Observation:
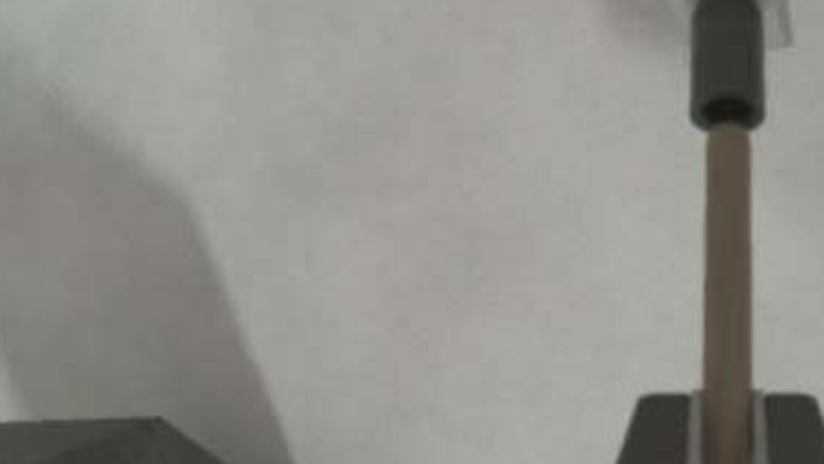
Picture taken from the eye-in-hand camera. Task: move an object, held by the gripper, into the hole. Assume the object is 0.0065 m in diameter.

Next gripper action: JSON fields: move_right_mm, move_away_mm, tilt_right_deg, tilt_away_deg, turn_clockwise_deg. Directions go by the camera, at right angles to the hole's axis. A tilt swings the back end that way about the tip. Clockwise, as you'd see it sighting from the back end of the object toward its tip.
{"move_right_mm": -0.2, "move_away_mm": -0.2, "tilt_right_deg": 0, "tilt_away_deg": 0, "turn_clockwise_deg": 0}
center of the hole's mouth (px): x=727, y=115
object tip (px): x=728, y=126
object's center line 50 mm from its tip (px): x=727, y=458
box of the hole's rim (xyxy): [702, 100, 752, 129]
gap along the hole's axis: 1.9 mm
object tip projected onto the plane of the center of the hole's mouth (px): x=728, y=115
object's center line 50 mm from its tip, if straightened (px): x=728, y=458
